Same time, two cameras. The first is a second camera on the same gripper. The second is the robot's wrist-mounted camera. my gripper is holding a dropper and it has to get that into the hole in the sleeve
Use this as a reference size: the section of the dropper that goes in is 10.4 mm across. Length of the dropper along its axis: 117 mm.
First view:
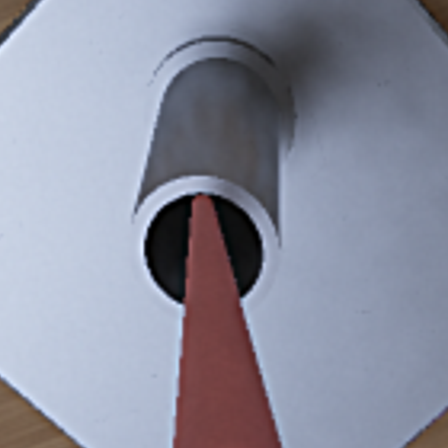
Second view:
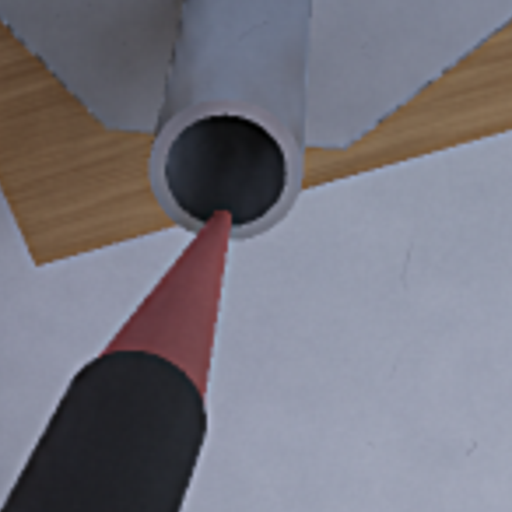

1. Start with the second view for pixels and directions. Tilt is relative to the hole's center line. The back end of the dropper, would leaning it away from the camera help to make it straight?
Yes
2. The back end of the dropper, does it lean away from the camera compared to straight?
No
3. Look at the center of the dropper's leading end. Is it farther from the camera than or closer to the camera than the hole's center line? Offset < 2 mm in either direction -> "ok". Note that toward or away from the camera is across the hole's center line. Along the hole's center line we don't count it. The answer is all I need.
Farther
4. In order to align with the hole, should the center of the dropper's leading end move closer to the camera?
Yes
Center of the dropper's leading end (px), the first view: (202, 203)
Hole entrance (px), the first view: (204, 252)
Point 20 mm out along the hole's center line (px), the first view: (195, 320)
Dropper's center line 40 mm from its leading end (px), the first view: (224, 418)
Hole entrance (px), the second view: (225, 171)
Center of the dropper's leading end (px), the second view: (222, 219)
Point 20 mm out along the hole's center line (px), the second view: (213, 263)
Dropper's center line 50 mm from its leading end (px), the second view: (142, 399)
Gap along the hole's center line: 0.3 mm
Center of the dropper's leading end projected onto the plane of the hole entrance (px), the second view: (222, 217)
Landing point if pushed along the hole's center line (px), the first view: (202, 202)
